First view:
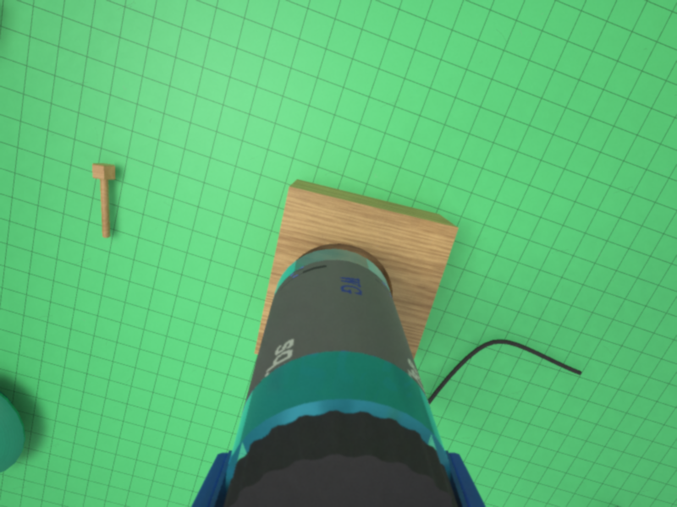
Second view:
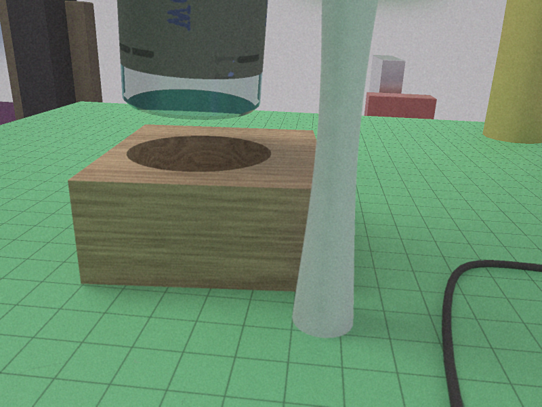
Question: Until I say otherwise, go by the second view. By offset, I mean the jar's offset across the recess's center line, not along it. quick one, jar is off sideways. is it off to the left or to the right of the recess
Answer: to the left
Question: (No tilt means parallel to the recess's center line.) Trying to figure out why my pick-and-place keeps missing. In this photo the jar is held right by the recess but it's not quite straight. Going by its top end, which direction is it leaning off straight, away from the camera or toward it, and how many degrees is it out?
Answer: Toward the camera, 5°
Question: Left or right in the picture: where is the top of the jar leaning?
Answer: Right
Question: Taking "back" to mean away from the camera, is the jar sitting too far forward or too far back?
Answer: too far back
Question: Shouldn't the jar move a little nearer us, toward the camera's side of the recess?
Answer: Yes
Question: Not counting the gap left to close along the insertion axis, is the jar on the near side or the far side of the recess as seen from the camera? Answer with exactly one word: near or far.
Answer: far
